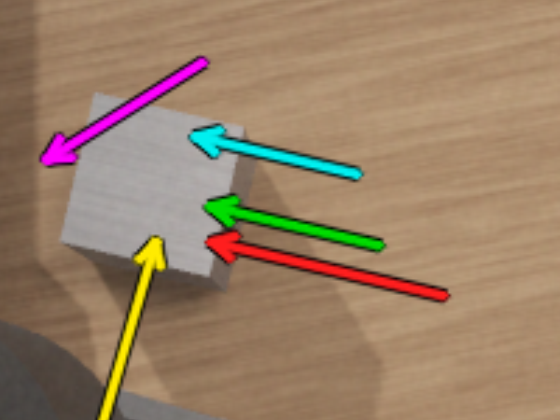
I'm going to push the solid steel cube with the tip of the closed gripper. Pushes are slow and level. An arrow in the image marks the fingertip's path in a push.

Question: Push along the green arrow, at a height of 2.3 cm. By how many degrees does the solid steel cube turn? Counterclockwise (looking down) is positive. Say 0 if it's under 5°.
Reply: 0
